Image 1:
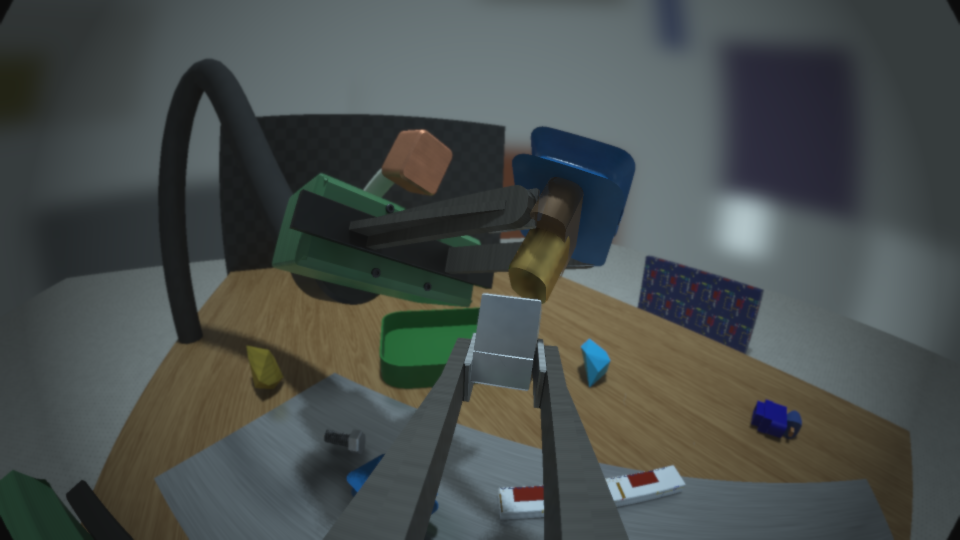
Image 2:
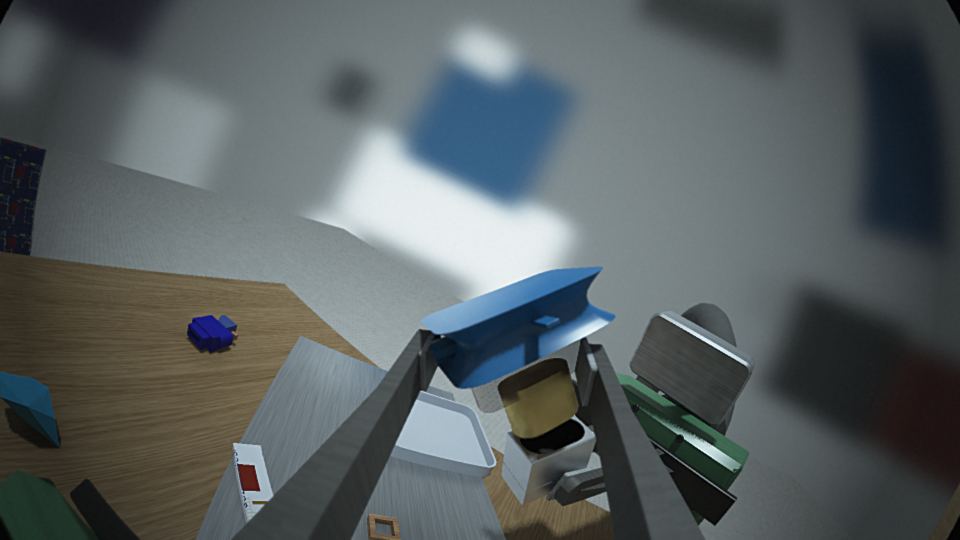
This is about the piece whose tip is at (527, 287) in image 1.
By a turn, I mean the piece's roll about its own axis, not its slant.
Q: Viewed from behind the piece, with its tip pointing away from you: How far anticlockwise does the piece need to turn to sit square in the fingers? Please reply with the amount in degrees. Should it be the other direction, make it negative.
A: -26

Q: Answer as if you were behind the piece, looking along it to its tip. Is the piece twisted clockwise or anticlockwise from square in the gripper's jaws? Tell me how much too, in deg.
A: 26° anticlockwise

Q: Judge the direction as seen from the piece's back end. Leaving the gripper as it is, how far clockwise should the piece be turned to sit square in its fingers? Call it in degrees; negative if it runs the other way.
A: +26

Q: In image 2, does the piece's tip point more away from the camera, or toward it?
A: away
